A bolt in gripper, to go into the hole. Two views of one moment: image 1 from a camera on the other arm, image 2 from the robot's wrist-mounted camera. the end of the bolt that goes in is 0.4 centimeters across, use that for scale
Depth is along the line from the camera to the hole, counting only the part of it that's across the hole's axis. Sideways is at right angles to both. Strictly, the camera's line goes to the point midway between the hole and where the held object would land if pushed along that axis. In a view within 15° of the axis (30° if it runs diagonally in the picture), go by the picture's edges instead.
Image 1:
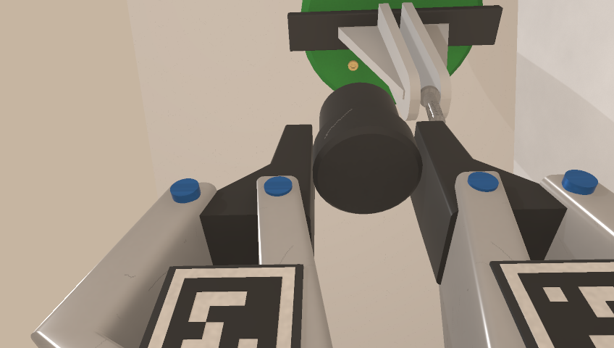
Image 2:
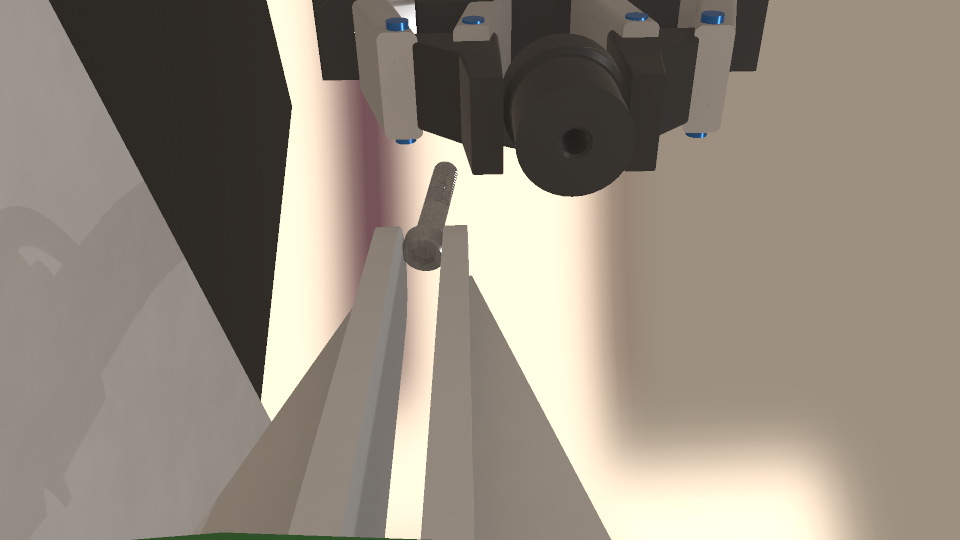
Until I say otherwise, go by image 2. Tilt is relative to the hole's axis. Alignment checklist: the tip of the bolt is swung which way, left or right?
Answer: right
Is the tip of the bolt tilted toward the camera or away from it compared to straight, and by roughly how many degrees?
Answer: Toward the camera, 6°
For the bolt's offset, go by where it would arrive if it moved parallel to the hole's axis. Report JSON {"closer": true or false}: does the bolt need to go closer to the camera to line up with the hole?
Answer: {"closer": true}
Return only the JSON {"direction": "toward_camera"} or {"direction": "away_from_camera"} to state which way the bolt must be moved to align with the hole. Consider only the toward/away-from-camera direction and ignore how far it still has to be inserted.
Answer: {"direction": "toward_camera"}
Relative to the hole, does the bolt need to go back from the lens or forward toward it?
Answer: Forward toward the lens, 1 mm.
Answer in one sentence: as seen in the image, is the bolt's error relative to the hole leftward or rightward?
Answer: Its error is leftward.
